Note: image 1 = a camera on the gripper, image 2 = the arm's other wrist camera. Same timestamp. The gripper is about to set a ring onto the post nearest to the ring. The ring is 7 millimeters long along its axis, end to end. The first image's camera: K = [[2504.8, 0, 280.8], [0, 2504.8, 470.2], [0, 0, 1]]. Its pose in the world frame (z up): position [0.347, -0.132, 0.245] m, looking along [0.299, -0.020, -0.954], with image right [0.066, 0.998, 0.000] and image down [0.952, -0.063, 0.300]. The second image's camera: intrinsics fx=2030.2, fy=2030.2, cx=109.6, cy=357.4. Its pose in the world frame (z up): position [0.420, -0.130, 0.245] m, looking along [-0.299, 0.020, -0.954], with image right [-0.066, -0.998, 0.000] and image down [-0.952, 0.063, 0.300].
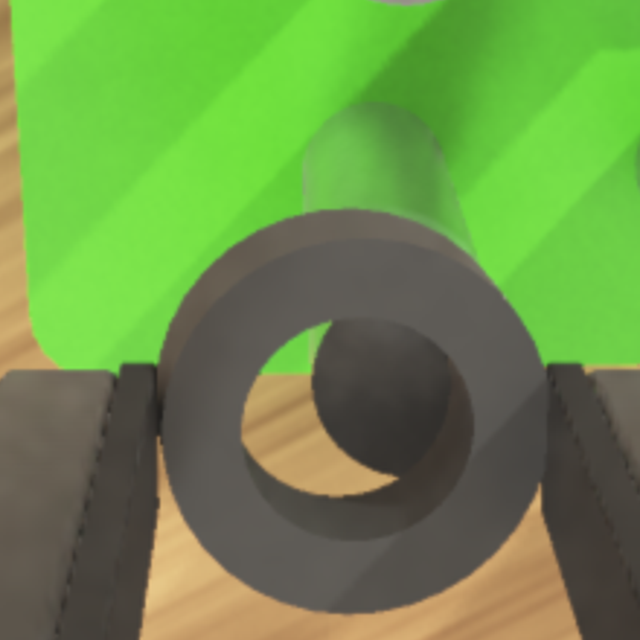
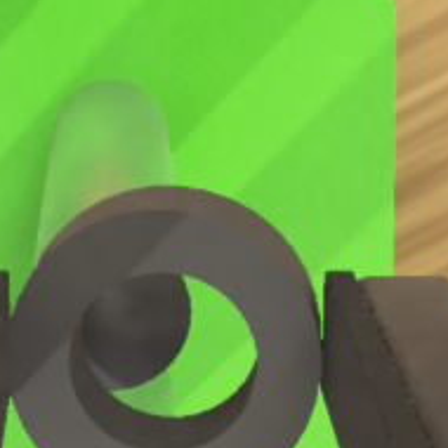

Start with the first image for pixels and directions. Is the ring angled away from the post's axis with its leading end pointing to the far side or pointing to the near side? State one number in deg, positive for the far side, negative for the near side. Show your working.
If it were straight, the ring would be seen about 16° from end-on
It's seen about 18° from end-on
Its tail end leans 18 - 16 = 2° to the far side, so its leading end points to the near side
=> -2
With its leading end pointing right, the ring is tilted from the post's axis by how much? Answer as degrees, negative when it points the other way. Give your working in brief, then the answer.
Leading end at (340,390)
10 mm back along its center line: (365,448)
If it were straight, that would be at (345,446)
The difference has a component of 19.7 px right
At about 20.84 px/mm, that's 19.7 / 20.84 = 0.9 mm
Its tail end leans asin(0.9 / 10) = 5° that way, so its leading end points left
=> -5
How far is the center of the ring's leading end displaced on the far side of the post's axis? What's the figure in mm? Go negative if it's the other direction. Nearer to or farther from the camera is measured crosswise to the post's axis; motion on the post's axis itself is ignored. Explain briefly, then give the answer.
The first image: leading end at (340,390), post at (413,381)
The second image: leading end at (170,331), post at (109,313)
Let g be the gap along the axis, d the offset away from the first image's camera, and s the offset to the right in the first image
s ≈ -3.8 mm
In the first image it looks -0.2 mm out along the axis: 0.27 g + 0.96 d + 0.05 s = -0.2
In the second image it looks 1.2 mm out along the axis: 0.28 g - 0.95 d + 0.14 s = 1.2
Solving: g = 3.1 mm, d = -0.9 mm
=> -0.9
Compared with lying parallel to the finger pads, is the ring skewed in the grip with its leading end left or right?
left
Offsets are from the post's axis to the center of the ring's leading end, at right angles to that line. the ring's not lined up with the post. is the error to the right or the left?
to the left
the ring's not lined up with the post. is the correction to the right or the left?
to the right
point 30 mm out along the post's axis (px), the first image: (449,573)
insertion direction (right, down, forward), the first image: [0.00, -0.30, 0.95]
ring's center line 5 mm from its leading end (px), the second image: (164,353)
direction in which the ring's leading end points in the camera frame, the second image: [0.10, -0.29, 0.95]
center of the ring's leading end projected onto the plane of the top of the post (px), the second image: (169,318)
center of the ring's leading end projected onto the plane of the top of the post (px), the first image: (339,375)
